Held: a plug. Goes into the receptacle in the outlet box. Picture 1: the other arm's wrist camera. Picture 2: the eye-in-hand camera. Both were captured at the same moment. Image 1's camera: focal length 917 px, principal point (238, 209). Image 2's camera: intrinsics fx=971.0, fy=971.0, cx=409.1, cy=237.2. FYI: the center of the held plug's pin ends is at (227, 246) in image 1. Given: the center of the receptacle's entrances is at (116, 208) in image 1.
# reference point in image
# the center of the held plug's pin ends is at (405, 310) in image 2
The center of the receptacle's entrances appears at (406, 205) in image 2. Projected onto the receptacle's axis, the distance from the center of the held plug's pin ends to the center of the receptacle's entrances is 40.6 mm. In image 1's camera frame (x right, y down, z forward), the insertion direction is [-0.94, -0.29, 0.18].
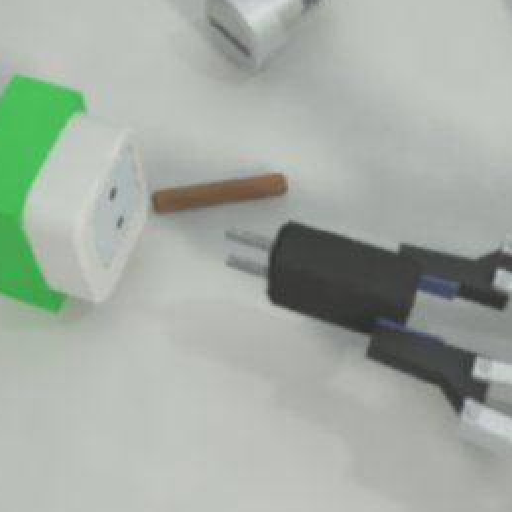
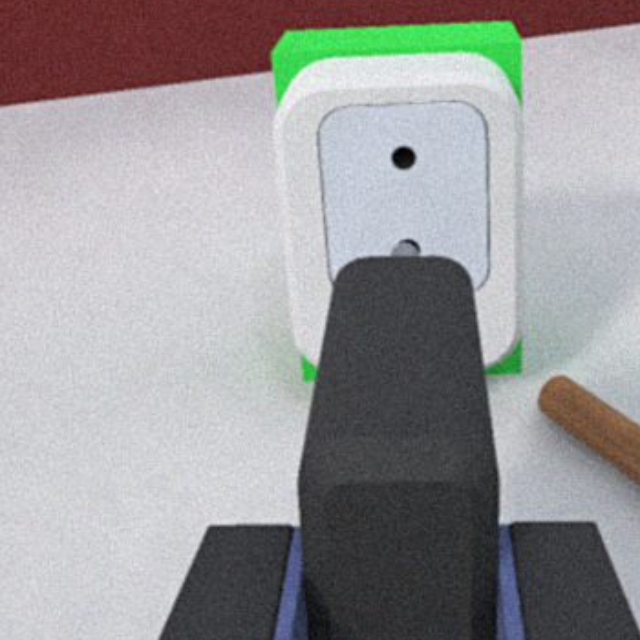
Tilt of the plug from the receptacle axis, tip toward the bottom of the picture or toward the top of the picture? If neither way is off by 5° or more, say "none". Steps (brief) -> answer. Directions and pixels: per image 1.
Tip at (227, 246)
50 mm back along its center line: (369, 291)
If it were straight, that would be at (369, 291)
The difference has a component of 0.0 px toward the bottom of the picture
At about 3.02 px/mm, that's 0.0 / 3.02 = 0.0 mm
Its rear end leans asin(0.0 / 50) = 0° that way
=> none
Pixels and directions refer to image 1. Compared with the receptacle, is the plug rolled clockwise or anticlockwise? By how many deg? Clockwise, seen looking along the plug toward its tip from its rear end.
2° clockwise
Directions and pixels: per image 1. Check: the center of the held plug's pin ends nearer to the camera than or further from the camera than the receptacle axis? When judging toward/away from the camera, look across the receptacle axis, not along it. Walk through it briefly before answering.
Image 1: tip at (227, 246), receptacle at (116, 208)
Image 2: tip at (405, 310), receptacle at (406, 205)
Let g be the gap along the axis, d the offset away from image 1's camera, and s the offset downward in image 1
s ≈ 1.2 mm
In image 1 it looks 39.5 mm out along the axis: 0.95 g + 0.3 d = 39.5
In image 2 it looks 16.5 mm out along the axis: 0.34 g + 0.82 d + 0.47 s = 16.5
Solving: g = 40.8 mm, d = 2.5 mm
=> further
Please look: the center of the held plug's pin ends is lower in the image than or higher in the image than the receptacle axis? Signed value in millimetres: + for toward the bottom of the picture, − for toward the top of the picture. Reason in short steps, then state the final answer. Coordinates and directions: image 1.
Tip at (227, 246), receptacle at (116, 208)
Gap along the axis ≈ 40.6 mm
Pushed straight in, it lands at (118, 212)
Its miss has a component of 3.5 px toward the bottom of the picture
Scale that way ≈ 2.88 px/mm
Offset = 3.5 / 2.88 = 1.2 mm
=> 1.2
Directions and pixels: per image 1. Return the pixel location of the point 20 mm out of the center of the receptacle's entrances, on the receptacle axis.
(170, 225)
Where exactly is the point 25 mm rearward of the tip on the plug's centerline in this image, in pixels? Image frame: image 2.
(404, 393)
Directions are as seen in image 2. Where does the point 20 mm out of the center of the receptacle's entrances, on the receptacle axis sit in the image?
(405, 243)
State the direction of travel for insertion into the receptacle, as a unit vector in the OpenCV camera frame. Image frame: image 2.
[0.00, -0.37, 0.93]
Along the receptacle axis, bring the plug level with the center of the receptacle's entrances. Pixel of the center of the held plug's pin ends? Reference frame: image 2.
(407, 218)
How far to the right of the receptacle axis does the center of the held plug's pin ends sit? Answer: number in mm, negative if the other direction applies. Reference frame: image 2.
0.2
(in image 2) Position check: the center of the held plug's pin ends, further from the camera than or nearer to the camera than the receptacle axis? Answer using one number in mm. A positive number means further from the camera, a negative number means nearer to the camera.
2.9
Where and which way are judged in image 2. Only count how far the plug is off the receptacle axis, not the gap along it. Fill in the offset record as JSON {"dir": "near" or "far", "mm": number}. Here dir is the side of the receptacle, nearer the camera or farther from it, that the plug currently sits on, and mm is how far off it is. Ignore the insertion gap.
{"dir": "far", "mm": 2.9}
